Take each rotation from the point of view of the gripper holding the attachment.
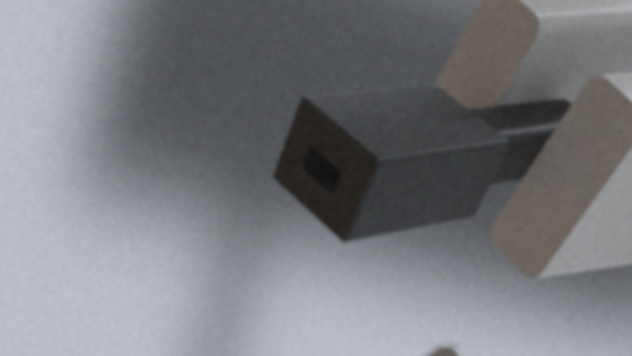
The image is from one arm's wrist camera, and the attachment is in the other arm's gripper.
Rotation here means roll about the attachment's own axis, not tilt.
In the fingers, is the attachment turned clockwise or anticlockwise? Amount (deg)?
6° clockwise
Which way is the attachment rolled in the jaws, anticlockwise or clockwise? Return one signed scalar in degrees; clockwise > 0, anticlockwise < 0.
6
